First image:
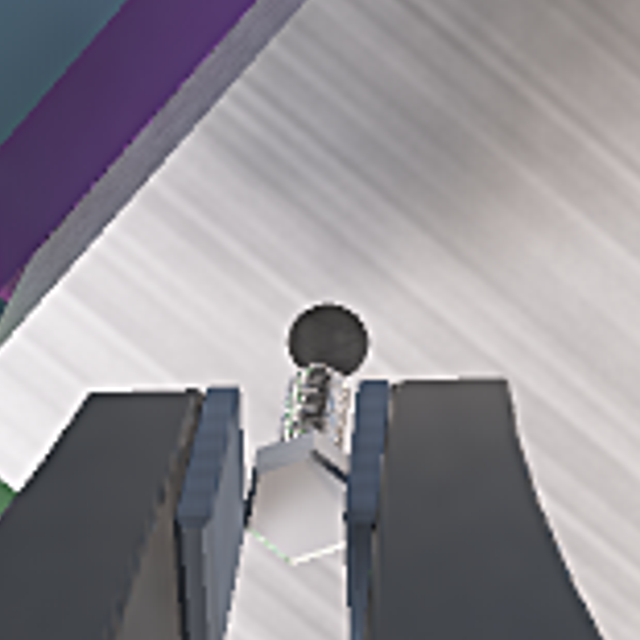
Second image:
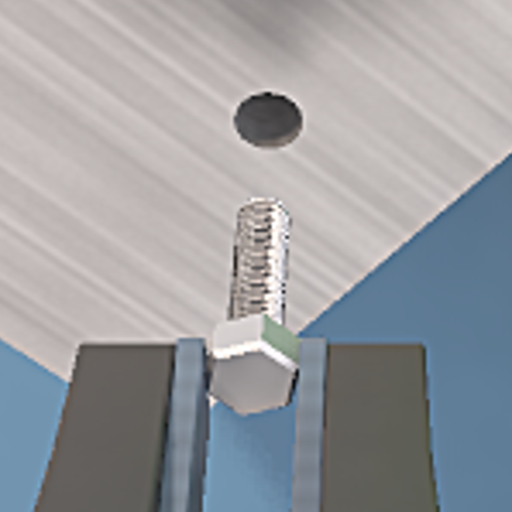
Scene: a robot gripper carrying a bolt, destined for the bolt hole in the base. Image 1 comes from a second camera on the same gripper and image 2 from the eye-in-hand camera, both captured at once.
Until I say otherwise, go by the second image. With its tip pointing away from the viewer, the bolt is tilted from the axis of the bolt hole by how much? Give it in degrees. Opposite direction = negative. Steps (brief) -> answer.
If it were straight, the bolt would be seen about 37° from end-on
It's seen about 37° from end-on
Its rear end leans 37 - 37 = 0°
Final answer: 0
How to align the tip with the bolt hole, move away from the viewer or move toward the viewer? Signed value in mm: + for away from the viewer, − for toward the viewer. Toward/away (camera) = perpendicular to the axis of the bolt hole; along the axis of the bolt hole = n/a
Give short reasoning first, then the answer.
The second image: tip at (263, 216), bolt hole at (268, 121)
The first image: tip at (317, 393), bolt hole at (328, 342)
Let g be the gap along the axis, d the offset away from the second image's camera, and s the offset to the right in the second image
s ≈ 0.1 mm
In the second image it looks 7.2 mm out along the axis: 0.57 g + 0.82 d = 7.2
In the first image it looks 3.3 mm out along the axis: 0.33 g - 0.94 d + 0.1 s = 3.3
Solving: g = 11.7 mm, d = 0.6 mm
Final answer: -0.6
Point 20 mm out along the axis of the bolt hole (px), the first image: (310, 453)
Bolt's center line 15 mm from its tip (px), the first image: (305, 482)
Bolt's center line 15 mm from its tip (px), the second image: (254, 345)
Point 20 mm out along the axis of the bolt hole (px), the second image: (258, 278)
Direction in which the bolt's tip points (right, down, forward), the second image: [0.00, -0.62, 0.79]
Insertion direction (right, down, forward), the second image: [-0.01, -0.61, 0.79]
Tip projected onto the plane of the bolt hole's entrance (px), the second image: (269, 128)
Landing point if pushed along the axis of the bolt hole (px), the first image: (327, 332)
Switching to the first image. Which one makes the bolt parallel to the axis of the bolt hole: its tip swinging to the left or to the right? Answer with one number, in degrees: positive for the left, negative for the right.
0
